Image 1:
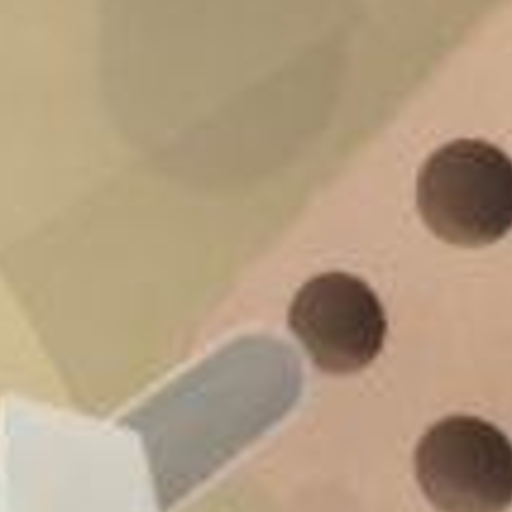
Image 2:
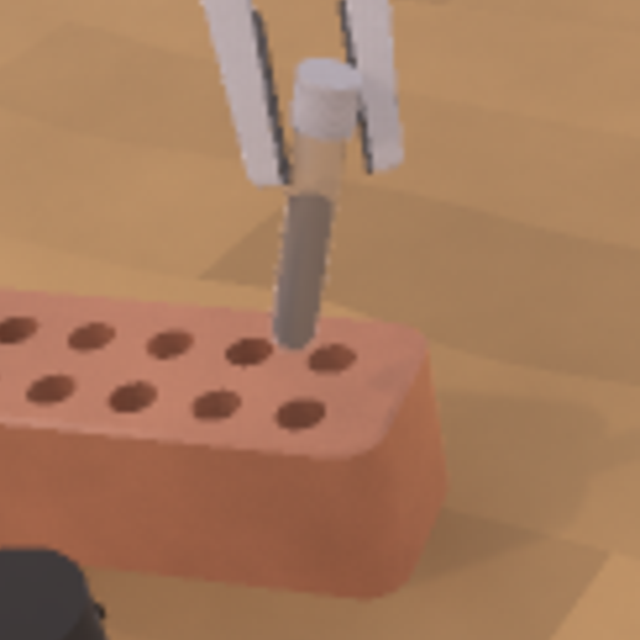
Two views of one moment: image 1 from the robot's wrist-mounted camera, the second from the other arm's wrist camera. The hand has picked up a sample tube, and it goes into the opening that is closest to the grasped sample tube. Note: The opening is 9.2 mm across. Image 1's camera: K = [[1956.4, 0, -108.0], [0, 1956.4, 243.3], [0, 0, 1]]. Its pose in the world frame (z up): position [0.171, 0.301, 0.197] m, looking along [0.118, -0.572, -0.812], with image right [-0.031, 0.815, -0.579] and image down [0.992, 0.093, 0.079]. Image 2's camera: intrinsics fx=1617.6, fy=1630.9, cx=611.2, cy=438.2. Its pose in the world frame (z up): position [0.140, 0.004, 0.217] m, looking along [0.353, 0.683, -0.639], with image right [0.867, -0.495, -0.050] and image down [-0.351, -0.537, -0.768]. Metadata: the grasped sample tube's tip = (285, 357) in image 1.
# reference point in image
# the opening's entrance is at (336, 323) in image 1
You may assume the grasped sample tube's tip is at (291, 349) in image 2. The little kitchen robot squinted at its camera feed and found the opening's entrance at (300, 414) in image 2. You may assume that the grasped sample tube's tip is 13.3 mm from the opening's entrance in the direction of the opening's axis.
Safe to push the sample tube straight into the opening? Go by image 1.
No. Swing the sample tube's rear end 12° up in the image and 11° towards the camera, pivoting on its tip. Shift the sample tube 1.5 mm up in the image and 0.7 mm away from the camera. Then slide it straight in.
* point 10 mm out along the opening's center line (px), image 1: (288, 336)
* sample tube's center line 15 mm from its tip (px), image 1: (188, 430)
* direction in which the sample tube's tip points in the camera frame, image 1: [0.64, -0.33, 0.70]
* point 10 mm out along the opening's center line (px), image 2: (290, 369)
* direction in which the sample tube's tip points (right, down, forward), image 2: [-0.23, 0.78, 0.58]
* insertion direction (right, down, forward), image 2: [0.05, 0.77, 0.64]
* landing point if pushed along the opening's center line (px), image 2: (304, 408)
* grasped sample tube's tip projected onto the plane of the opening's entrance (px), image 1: (348, 337)

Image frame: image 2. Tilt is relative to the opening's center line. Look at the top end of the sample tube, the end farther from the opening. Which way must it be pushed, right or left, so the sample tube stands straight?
Left

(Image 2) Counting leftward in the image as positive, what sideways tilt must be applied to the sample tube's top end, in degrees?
16°
